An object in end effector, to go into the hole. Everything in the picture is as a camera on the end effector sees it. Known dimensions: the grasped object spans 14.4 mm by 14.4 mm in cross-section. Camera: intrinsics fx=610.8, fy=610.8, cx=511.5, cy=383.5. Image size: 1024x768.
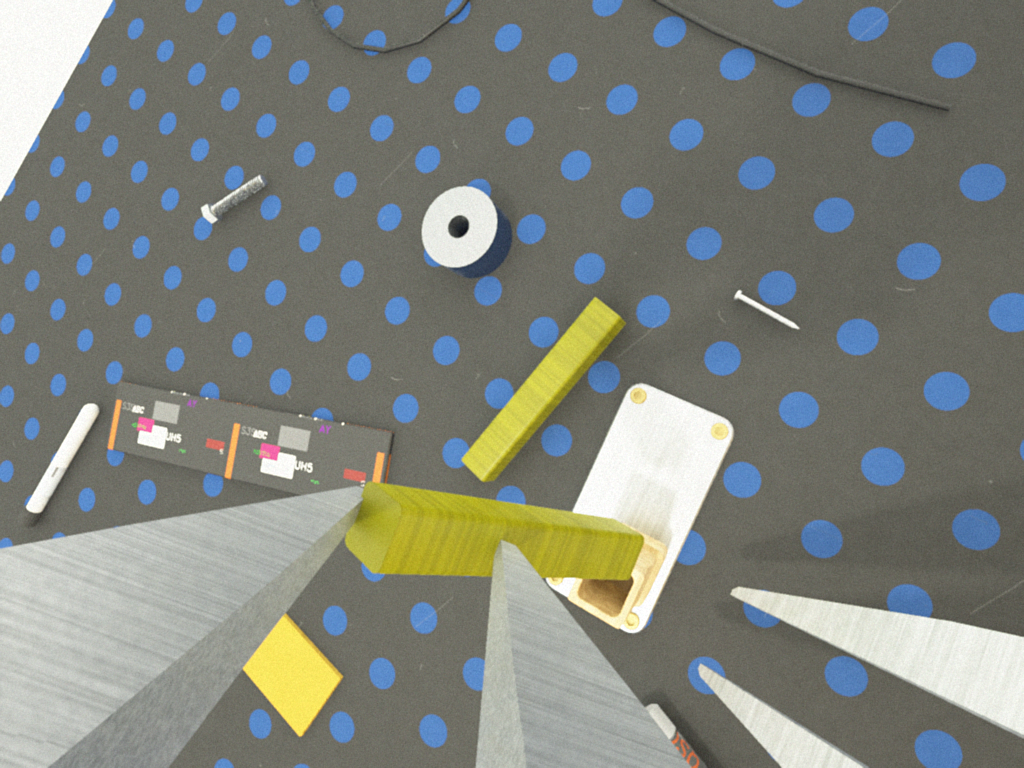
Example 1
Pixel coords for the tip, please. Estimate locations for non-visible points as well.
[618, 548]

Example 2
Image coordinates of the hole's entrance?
[605, 587]

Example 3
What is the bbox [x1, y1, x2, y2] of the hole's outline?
[574, 554, 636, 620]

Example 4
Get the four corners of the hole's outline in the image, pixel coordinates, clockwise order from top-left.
[593, 554], [636, 578], [616, 620], [574, 595]

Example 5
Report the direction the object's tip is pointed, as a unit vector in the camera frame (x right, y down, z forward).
[0.67, 0.24, 0.70]

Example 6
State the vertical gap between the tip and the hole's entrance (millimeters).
13.3

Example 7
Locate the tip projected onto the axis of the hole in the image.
[596, 596]

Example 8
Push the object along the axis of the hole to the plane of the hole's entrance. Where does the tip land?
[626, 541]

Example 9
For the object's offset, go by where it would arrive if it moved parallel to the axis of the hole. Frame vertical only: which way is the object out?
Toward the top

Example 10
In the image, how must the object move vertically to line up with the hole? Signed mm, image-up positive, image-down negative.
-14.6 mm

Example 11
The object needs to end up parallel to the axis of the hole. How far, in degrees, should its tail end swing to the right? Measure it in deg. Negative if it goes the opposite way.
22

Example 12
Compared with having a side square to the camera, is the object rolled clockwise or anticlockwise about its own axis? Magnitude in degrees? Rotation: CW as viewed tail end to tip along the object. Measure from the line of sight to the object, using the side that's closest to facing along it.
23° clockwise

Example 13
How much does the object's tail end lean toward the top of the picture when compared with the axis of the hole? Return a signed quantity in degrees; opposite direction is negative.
10

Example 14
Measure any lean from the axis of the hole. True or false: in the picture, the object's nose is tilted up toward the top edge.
False

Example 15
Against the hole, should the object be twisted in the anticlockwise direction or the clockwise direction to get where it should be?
clockwise

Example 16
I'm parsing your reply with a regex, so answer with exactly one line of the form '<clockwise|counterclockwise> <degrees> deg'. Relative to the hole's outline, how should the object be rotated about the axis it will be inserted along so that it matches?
clockwise 3 deg

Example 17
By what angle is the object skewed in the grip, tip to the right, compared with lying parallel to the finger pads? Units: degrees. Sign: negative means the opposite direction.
48
